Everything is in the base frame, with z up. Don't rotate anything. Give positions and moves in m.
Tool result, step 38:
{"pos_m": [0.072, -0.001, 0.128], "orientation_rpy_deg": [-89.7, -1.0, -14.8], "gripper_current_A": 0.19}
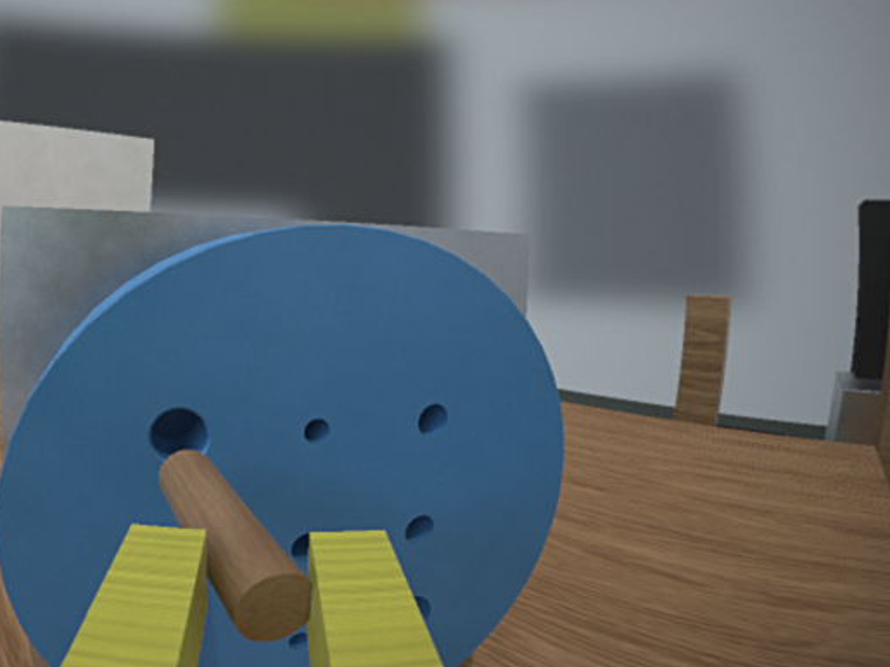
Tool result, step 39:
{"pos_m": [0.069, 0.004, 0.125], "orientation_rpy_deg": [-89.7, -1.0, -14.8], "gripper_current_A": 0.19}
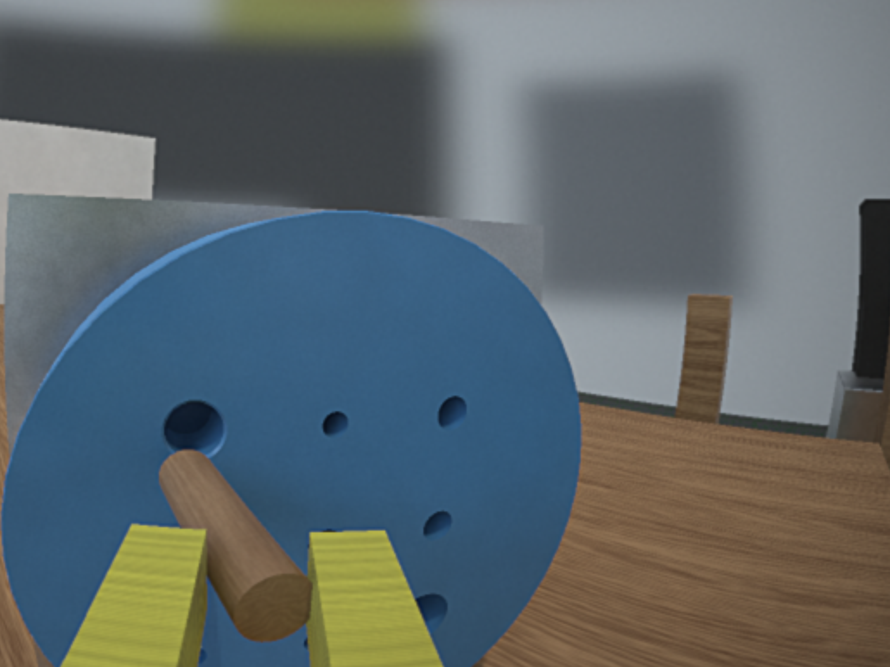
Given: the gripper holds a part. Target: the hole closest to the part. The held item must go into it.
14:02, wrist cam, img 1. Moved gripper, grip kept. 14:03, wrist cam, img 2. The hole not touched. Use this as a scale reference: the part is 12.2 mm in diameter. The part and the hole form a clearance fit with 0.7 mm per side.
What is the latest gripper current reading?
0.19 A
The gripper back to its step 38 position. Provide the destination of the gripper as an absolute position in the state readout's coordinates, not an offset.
[0.072, -0.001, 0.128]
